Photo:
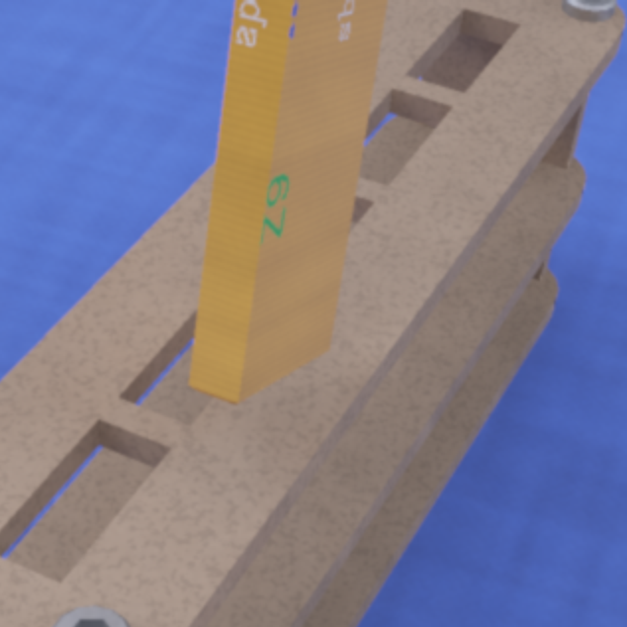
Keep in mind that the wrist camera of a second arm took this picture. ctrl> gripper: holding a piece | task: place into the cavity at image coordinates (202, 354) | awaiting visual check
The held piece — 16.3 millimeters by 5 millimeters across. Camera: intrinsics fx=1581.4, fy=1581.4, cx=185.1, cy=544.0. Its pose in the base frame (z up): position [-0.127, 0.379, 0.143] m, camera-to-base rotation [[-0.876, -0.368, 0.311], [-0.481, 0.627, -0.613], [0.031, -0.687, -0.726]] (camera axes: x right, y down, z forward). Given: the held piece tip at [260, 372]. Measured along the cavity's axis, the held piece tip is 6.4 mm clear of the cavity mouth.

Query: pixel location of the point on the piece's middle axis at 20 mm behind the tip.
[293, 150]
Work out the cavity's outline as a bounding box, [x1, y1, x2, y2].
[117, 289, 282, 426]
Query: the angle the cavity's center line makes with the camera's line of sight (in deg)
50
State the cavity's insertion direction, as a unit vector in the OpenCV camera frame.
[-0.03, 0.69, 0.73]
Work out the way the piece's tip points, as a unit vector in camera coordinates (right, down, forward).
[-0.11, 0.86, 0.49]
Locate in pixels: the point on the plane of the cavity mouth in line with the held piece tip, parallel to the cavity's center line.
[256, 425]
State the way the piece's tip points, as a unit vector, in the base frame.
[-0.07, 0.29, -0.95]
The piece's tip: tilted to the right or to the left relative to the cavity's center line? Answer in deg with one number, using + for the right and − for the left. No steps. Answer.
-4
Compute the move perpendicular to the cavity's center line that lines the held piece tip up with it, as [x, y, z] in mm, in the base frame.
[9.0, -6.4, 0.0]
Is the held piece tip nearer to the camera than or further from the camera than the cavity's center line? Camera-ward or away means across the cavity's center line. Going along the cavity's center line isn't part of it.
Nearer
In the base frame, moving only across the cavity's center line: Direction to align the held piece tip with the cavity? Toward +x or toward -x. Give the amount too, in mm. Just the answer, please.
9 mm +x
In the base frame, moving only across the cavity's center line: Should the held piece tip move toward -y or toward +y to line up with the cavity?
-y
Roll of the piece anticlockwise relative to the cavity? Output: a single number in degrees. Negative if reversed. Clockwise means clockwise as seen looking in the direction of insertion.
-5
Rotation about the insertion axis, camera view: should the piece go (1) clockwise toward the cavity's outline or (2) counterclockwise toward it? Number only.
2
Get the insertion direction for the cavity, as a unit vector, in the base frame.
[0.00, 0.00, -1.00]
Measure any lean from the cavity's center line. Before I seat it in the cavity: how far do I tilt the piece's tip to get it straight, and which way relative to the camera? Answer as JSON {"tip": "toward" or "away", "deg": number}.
{"tip": "away", "deg": 17}
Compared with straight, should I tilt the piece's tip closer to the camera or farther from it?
Farther from the camera.
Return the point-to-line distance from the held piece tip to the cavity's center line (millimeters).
11
